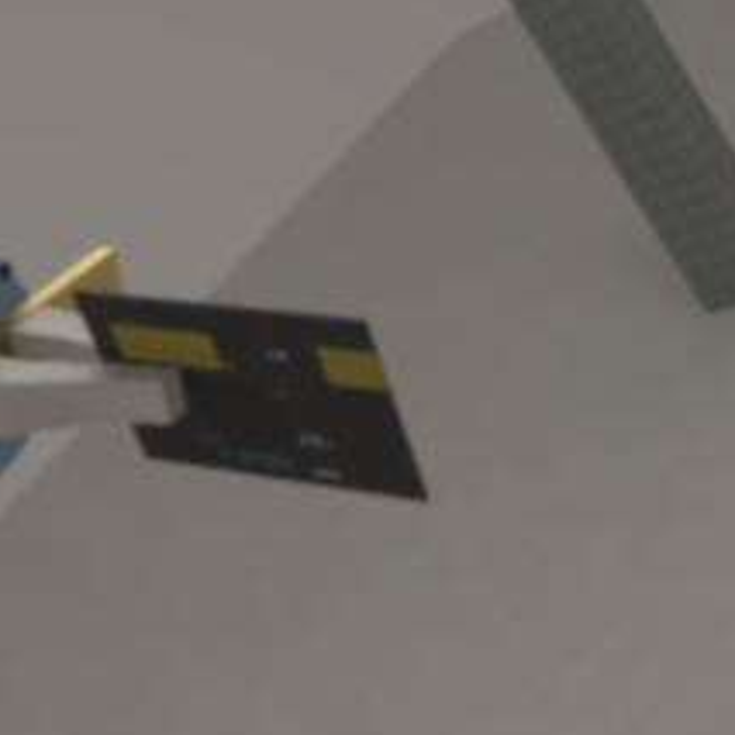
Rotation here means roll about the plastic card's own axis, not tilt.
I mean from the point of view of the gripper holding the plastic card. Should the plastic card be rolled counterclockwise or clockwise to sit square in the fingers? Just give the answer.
Counterclockwise
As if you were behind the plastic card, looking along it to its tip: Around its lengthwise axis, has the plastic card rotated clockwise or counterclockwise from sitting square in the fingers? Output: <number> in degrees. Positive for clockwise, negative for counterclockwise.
15.1
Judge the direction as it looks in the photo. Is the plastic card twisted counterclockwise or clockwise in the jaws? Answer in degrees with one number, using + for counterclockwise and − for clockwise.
15.1
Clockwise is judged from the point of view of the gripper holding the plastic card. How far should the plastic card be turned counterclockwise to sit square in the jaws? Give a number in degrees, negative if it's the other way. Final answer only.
15.1
